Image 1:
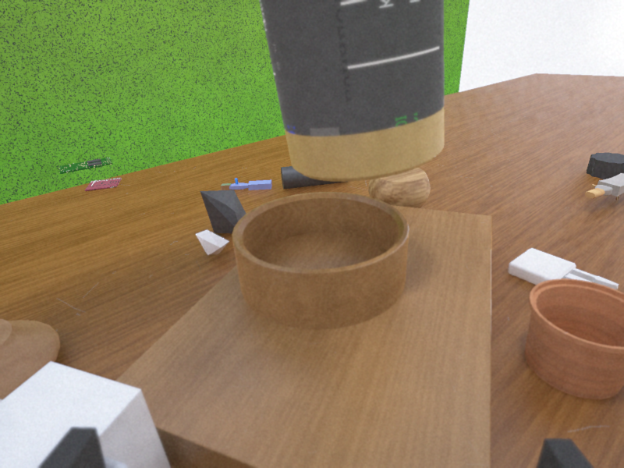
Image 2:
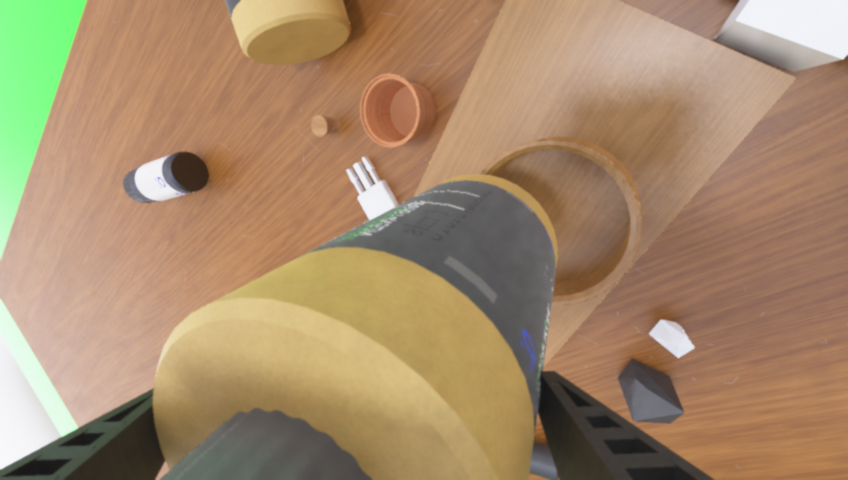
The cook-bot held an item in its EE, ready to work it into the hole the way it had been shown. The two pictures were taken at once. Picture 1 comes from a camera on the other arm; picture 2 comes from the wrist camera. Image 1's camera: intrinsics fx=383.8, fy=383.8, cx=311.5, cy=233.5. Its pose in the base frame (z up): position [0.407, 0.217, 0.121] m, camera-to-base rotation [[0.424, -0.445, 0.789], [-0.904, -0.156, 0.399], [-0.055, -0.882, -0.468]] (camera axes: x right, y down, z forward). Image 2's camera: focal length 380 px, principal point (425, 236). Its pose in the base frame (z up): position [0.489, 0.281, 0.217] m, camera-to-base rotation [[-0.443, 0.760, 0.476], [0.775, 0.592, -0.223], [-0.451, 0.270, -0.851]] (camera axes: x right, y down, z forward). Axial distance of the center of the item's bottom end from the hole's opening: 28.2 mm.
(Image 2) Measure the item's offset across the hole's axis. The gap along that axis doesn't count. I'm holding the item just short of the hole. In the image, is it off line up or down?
down
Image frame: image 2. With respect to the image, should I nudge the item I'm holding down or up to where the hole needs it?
up
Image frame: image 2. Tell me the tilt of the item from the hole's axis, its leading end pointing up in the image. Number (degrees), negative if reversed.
0
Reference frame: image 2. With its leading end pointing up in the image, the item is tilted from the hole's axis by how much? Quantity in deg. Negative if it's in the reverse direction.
0
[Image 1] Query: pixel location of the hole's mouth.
(319, 224)
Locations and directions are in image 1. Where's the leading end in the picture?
(365, 155)
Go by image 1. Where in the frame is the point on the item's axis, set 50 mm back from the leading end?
(351, 21)
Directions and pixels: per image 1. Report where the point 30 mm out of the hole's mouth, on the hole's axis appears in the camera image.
(316, 157)
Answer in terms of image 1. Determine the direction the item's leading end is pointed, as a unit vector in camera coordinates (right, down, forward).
[0.16, 0.87, 0.46]
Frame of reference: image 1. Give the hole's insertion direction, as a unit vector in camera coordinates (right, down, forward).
[0.05, 0.88, 0.47]
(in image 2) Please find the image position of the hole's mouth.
(544, 227)
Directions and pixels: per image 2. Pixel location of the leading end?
(478, 249)
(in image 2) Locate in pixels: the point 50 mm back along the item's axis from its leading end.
(439, 302)
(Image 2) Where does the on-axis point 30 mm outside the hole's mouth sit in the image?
(529, 246)
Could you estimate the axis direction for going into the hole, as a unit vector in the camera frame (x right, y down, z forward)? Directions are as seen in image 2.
[0.45, -0.27, 0.85]
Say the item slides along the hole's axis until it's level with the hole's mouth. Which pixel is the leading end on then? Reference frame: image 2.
(497, 231)
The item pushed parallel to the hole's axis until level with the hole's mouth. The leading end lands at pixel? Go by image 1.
(364, 215)
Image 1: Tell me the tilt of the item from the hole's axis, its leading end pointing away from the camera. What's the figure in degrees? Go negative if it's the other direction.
0
